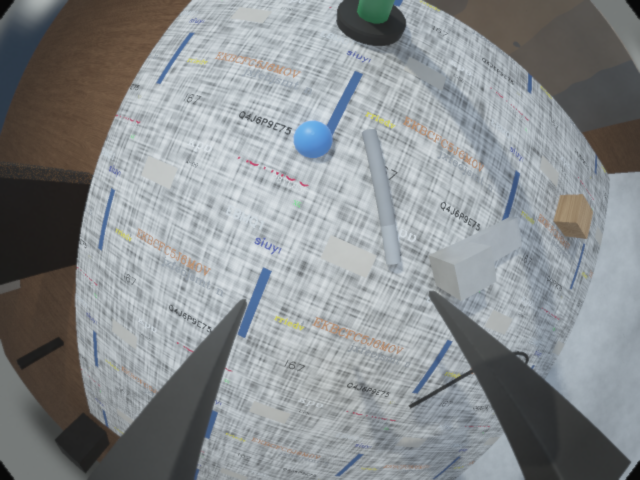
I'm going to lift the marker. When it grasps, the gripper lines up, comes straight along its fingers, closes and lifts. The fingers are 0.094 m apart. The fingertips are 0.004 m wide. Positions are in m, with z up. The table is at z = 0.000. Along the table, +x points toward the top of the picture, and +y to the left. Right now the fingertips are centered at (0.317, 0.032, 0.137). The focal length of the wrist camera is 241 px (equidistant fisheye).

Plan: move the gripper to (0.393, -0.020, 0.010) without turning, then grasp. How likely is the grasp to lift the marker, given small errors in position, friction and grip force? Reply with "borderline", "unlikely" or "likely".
borderline

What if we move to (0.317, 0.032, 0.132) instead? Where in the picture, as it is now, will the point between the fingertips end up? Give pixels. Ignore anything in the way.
(339, 296)

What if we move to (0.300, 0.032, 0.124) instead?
(337, 320)
